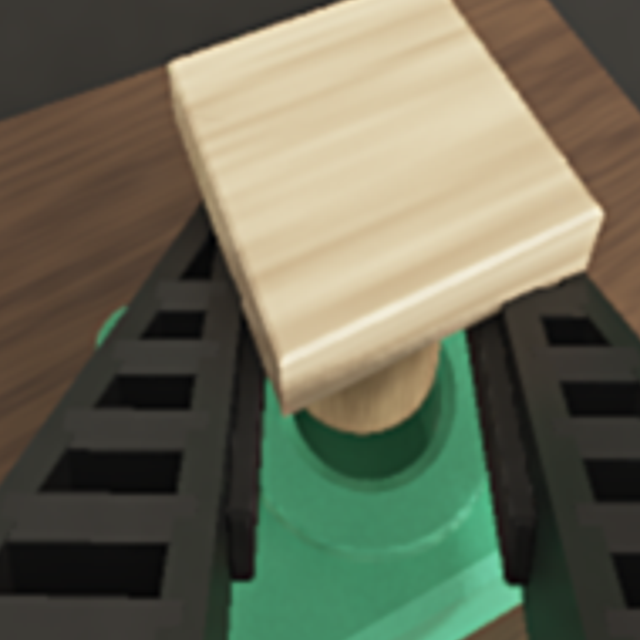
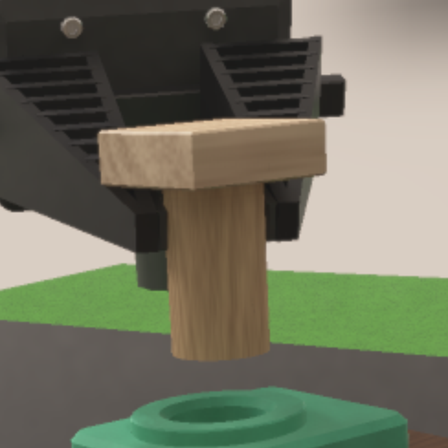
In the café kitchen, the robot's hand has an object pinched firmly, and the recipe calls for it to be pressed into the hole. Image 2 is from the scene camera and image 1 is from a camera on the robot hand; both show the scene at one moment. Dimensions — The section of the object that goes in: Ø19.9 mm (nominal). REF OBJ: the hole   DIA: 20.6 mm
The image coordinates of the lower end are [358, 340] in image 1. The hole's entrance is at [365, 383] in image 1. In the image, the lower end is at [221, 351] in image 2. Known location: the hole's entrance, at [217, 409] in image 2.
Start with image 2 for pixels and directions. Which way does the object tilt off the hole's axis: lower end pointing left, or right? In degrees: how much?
1° left
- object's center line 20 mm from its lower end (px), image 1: [362, 260]
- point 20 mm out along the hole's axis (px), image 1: [373, 311]
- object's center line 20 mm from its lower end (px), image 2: [216, 253]
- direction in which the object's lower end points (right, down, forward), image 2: [0.06, 0.96, 0.27]
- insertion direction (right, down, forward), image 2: [0.08, 0.96, 0.27]
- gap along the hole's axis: 12.0 mm
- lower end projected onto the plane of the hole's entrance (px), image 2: [224, 408]
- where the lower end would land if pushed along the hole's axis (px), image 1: [354, 381]
